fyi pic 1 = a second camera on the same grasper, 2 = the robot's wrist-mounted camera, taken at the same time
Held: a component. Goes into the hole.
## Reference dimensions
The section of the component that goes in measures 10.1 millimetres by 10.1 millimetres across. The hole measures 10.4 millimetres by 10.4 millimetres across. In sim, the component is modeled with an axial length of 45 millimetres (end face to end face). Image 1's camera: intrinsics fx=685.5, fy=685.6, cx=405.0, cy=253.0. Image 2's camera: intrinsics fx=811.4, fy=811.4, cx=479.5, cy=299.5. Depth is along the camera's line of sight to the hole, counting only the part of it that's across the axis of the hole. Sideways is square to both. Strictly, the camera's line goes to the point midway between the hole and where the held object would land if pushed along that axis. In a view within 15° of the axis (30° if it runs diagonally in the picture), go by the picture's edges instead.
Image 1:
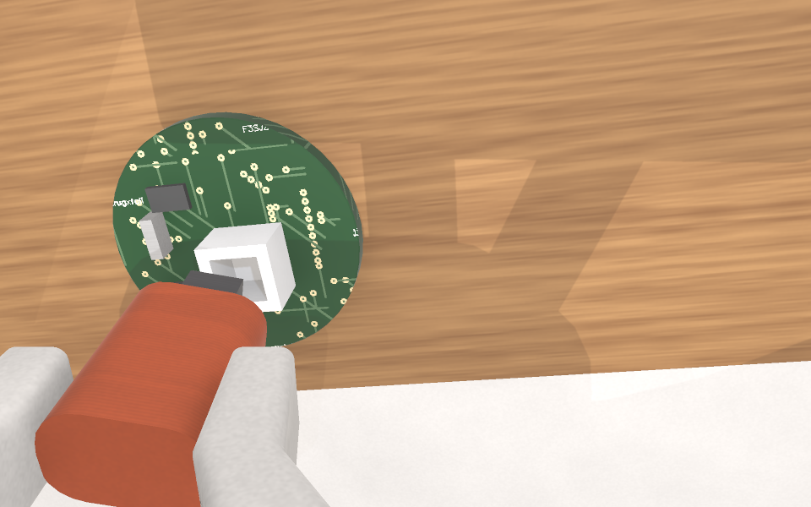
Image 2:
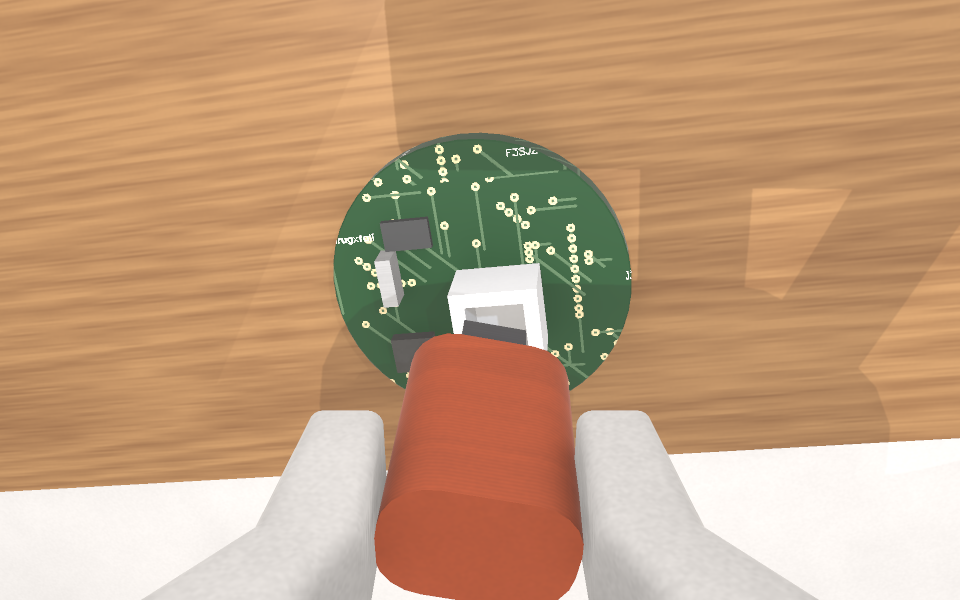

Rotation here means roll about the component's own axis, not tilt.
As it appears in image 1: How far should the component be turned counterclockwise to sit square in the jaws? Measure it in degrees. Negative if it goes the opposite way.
10
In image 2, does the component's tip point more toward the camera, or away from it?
away
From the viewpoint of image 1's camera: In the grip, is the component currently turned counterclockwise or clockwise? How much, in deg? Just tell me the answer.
clockwise, 10°
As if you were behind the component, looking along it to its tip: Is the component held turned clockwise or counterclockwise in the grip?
clockwise
